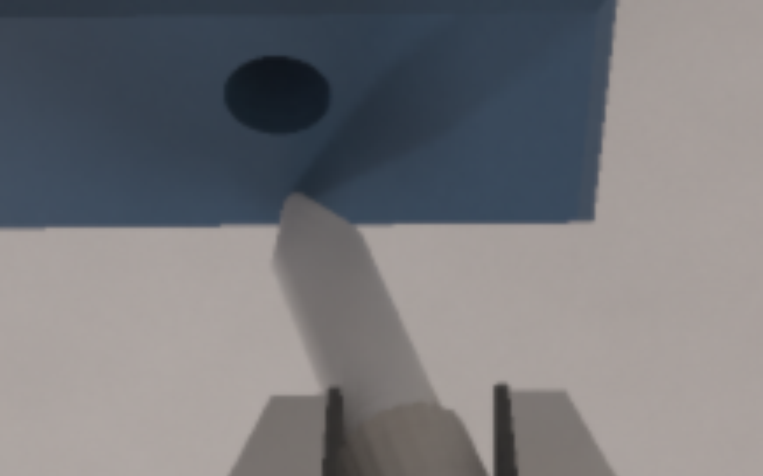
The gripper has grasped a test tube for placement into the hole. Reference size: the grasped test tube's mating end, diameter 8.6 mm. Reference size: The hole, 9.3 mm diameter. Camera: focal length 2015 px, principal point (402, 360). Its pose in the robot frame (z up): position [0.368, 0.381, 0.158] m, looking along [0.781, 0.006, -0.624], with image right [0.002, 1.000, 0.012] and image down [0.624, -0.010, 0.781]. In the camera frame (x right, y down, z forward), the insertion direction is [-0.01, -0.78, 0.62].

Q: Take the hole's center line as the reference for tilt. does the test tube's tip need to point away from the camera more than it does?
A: no
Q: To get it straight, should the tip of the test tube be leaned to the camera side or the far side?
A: Lean it 8° to the camera side.
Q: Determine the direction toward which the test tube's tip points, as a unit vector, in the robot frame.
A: [0.11, -0.29, -0.95]
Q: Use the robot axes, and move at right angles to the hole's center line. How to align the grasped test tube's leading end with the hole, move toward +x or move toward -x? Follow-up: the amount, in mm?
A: -x, 12.8 mm
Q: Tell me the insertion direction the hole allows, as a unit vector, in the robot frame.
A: [0.00, 0.00, -1.00]
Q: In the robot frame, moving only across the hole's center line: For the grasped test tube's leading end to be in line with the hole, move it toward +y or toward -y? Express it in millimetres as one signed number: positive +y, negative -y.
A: -1.0
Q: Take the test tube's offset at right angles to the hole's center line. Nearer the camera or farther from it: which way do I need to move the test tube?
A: Nearer the camera.
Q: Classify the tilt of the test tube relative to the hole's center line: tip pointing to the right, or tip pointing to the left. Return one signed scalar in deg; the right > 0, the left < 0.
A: -16
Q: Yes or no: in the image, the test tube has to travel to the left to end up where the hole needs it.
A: Yes
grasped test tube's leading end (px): (295, 202)
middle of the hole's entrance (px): (277, 95)
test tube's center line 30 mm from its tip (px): (394, 433)
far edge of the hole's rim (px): (276, 134)
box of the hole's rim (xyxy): [223, 55, 331, 134]
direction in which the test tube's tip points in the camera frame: [-0.30, -0.67, 0.68]
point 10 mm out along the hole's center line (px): (274, 180)
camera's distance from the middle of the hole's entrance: 17.4 cm
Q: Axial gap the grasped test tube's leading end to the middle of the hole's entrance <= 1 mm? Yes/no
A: yes
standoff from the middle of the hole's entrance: 0.5 mm
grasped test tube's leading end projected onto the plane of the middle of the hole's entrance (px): (295, 198)
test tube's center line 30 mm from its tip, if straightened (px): (287, 473)
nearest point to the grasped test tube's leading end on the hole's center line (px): (277, 99)
